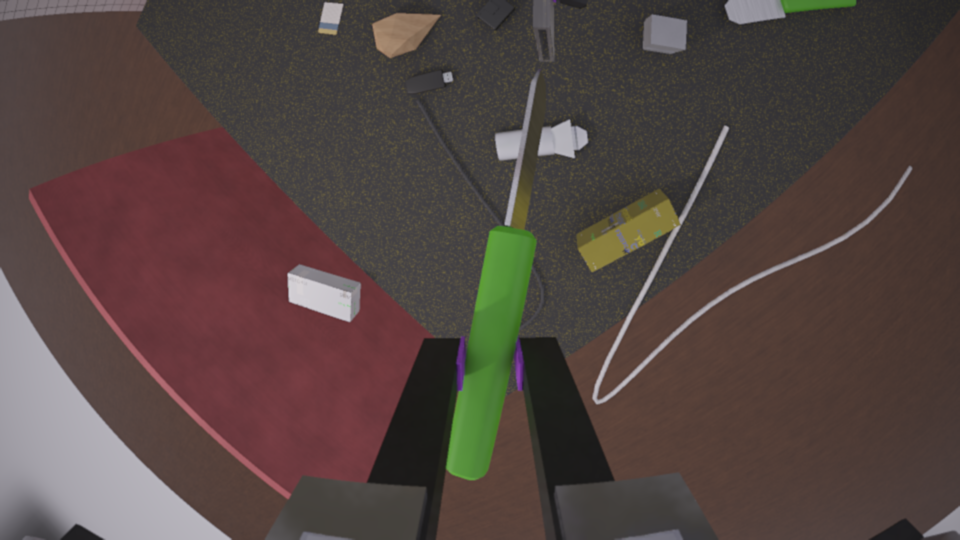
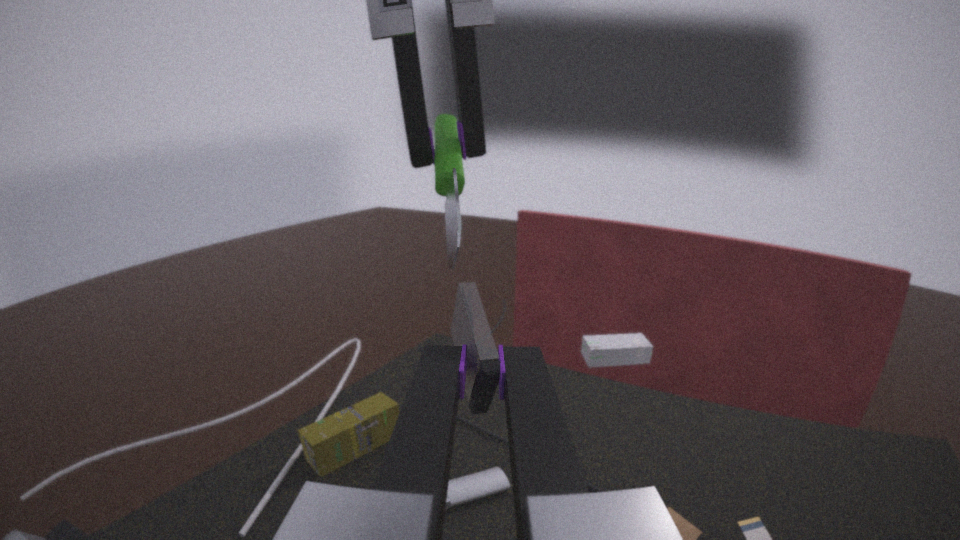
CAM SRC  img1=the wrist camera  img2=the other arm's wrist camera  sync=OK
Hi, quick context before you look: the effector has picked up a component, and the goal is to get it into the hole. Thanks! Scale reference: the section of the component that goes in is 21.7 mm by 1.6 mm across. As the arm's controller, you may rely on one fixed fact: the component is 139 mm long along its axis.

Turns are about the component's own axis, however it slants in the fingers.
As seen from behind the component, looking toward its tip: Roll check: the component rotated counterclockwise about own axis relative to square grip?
Yes
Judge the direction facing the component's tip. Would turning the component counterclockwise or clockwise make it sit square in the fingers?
Counterclockwise
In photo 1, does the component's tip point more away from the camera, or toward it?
Away
